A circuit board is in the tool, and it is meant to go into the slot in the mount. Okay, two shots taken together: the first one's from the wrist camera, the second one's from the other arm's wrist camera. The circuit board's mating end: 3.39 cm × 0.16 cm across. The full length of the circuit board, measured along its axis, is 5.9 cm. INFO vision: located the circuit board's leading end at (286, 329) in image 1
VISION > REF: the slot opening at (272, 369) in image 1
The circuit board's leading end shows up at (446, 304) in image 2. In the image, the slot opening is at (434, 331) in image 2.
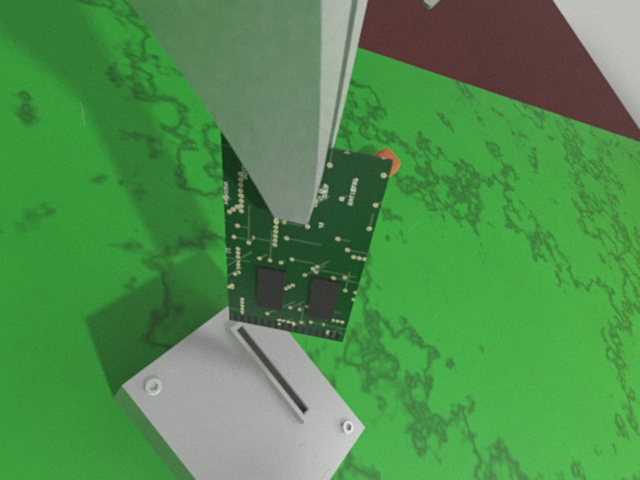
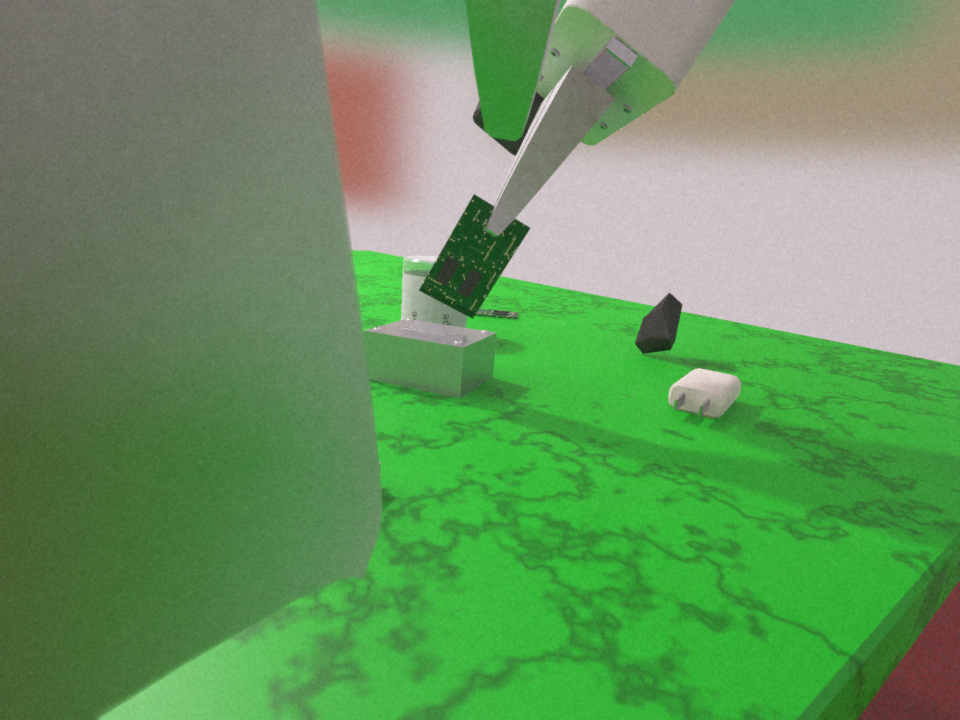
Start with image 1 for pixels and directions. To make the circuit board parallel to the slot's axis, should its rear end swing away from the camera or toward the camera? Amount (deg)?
away, 8 degrees
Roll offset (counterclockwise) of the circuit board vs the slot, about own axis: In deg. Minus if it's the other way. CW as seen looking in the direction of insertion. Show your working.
Across its leading end, its midline runs from (230, 318) to (342, 340)
Matched to the slot, that would run from (245, 298) to (332, 363)
So it's rolled about 29° counterclockwise
Answer: 29
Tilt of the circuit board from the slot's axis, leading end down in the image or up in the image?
down
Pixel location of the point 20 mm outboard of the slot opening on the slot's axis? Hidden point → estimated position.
(300, 356)
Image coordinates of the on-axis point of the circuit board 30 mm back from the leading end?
(294, 254)
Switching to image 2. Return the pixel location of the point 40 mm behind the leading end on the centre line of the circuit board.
(483, 243)
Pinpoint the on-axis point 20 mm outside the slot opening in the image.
(435, 296)
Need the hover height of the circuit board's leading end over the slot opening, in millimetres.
17.1 mm
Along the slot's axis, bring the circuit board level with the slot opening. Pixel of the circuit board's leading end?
(444, 334)
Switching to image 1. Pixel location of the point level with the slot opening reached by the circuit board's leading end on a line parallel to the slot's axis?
(264, 342)
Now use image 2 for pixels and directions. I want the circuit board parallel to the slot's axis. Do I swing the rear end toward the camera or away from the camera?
away
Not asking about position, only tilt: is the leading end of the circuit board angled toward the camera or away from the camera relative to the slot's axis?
away
